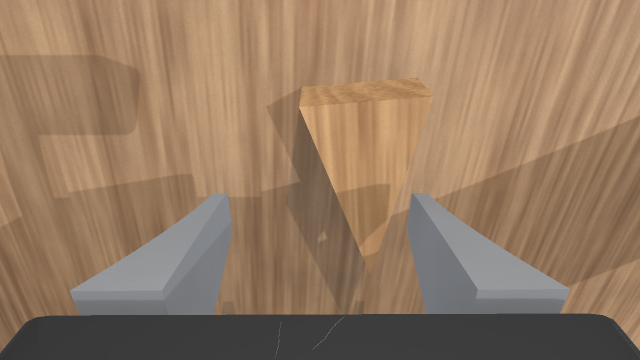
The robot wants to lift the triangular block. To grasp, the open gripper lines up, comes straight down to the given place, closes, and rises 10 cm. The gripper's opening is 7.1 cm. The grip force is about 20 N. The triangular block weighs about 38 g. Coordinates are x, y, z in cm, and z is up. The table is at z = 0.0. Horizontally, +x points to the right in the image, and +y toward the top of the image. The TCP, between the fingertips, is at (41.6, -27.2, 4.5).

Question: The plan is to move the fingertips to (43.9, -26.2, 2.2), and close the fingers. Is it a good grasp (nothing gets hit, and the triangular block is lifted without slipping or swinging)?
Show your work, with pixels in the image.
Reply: Open fingertips: (290, 164) and (453, 163)
Their height above the table: 2.2 cm
Way in: clear.
The fingers overlap it by 0.6 cm from their tips.
Width at the pads: 3.9 cm
Once gripped, the pads press on it about 15° from head-on.
Weight: about 38 g
Center of mass: (364, 155), 0.1 cm horizontally from the middle of where it's gripped
The pads can hold that.
Answer: Yes.
